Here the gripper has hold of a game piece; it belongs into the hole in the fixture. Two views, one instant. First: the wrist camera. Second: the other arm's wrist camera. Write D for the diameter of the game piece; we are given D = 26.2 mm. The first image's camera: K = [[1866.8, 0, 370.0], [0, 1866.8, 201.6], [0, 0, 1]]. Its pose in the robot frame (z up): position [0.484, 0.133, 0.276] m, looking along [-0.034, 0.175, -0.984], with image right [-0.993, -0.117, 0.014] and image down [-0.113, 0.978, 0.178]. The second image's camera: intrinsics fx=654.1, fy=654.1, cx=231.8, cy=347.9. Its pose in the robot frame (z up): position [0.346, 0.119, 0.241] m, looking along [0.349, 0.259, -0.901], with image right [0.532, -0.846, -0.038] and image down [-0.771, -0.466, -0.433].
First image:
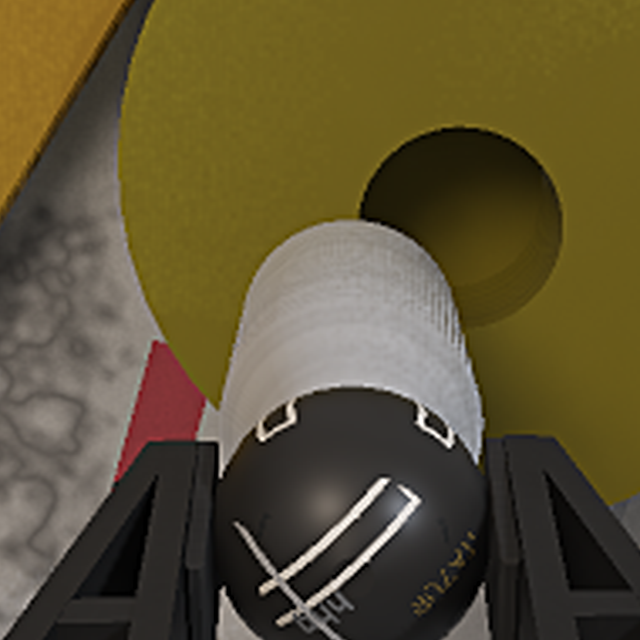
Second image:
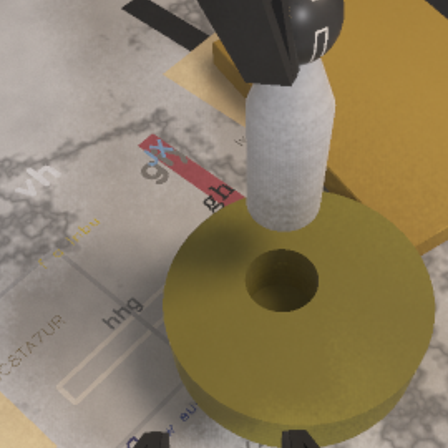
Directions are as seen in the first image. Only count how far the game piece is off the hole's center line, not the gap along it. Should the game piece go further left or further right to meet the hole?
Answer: right
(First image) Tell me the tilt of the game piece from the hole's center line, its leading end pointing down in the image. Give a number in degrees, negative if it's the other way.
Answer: 1
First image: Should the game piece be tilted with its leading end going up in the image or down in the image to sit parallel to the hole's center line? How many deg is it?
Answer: Up, 1 degree
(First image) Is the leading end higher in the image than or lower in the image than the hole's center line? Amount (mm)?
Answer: Lower, 7 mm
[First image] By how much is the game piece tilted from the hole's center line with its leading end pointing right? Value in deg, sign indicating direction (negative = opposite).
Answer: 0
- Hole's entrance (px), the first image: (460,228)
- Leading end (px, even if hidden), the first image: (349,324)
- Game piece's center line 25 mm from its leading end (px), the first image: (350,375)
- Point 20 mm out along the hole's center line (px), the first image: (470,259)
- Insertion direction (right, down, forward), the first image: [-0.01, -0.18, 0.98]
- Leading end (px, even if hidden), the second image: (283,201)
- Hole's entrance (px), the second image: (281,279)
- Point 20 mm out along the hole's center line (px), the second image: (283,249)
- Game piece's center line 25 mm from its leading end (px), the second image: (286,152)
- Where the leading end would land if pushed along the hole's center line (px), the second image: (281,243)
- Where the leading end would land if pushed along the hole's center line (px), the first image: (348,279)
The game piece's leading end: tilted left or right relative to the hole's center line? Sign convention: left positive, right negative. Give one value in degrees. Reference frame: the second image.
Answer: 1
